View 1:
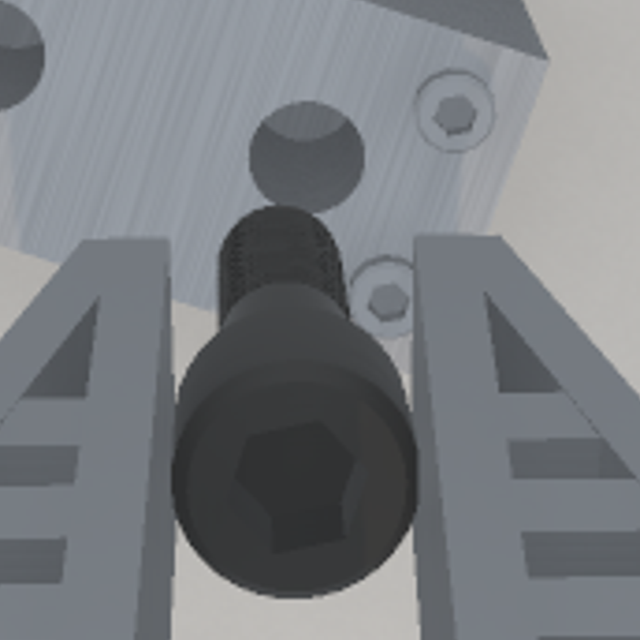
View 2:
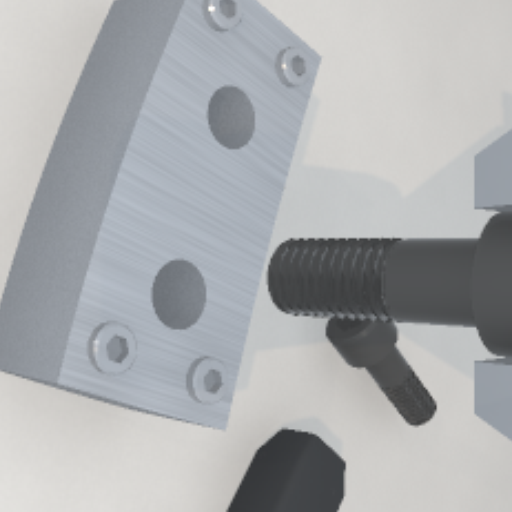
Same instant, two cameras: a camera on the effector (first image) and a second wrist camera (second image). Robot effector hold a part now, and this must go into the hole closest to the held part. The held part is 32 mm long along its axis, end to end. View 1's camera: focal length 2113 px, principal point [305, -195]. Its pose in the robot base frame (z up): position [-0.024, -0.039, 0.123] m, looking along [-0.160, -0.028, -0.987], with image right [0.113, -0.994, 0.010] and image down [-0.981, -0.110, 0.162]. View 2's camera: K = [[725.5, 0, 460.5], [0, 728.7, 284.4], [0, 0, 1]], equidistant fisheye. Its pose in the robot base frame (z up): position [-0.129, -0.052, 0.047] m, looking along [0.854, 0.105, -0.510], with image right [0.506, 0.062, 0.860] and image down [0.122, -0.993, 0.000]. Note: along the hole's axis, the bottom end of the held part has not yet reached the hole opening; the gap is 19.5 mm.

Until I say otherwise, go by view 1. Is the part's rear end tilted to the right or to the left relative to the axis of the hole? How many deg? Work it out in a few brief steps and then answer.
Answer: Tip at [278, 261]
30 mm back along its center line: [295, 467]
If it were straight, that would be at [277, 487]
The difference has a component of 18.1 px to the right
At about 19.96 px/mm, that's 18.1 / 19.96 = 0.9 mm
Its rear end leans asin(0.9 / 30) = 2° that way, so its tip points to the left
=> right, 2°
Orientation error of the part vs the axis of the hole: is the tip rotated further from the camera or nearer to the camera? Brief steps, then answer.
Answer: If it were straight, the part would be seen about 21° from end-on
It's seen about 20° from end-on
Its rear end leans 21 - 20 = 1° nearer to the camera, so its tip points further from the camera
=> further
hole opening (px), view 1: [306, 158]
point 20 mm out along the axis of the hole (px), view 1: [310, 260]
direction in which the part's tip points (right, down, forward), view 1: [-0.04, -0.13, 0.99]
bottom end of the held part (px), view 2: [291, 276]
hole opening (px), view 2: [179, 294]
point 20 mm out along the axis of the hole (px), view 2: [296, 296]
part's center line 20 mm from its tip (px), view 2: [460, 282]
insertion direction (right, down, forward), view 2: [-0.86, 0.00, 0.51]
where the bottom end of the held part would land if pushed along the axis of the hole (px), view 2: [178, 278]
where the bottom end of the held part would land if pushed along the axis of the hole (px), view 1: [279, 161]
